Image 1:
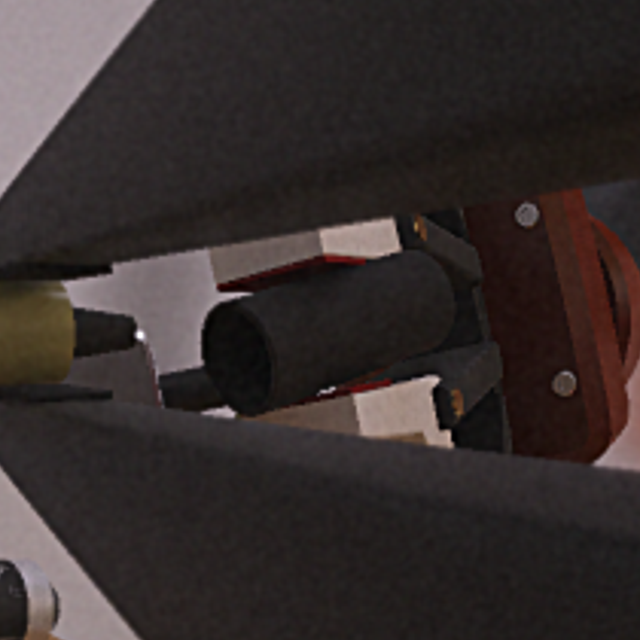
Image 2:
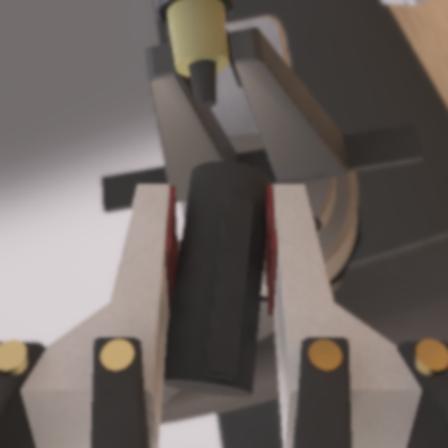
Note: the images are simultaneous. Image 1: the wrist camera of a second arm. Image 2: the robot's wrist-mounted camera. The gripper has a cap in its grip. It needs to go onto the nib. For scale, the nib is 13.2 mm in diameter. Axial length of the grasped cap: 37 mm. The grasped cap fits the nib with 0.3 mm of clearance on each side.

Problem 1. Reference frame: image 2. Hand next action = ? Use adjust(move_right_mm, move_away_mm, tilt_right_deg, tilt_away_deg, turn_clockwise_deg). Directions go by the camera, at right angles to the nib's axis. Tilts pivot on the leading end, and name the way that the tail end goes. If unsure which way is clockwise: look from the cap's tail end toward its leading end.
adjust(-3.0, 6.6, 14, 6, 0)
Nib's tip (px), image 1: (130, 332)
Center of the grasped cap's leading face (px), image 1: (236, 360)
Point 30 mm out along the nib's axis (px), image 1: (335, 330)
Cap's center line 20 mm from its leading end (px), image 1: (340, 325)
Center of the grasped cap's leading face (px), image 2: (231, 176)
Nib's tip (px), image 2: (207, 104)
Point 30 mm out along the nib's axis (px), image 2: (224, 247)
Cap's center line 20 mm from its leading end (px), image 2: (218, 282)
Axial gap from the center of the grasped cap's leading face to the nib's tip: 18.1 mm
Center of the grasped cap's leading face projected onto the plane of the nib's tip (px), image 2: (219, 91)
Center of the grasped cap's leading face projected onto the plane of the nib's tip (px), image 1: (110, 363)
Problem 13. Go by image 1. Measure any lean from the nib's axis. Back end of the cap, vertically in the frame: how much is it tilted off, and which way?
13°, up
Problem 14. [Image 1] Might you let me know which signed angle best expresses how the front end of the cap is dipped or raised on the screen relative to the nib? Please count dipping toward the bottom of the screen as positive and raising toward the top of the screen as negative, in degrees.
+13°
